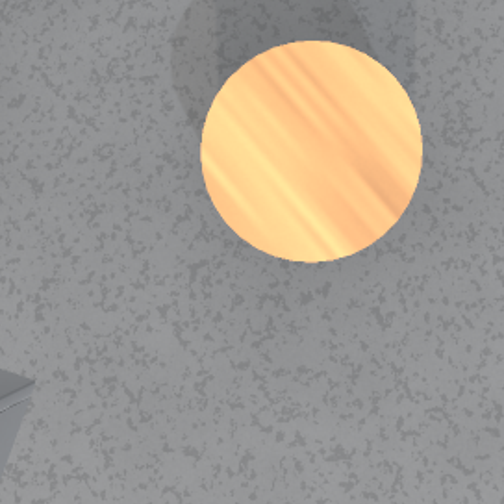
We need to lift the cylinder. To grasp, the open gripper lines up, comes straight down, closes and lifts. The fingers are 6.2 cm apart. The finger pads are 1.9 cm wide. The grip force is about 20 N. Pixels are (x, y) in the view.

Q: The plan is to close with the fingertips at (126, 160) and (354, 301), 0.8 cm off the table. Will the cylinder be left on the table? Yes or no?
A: Yes
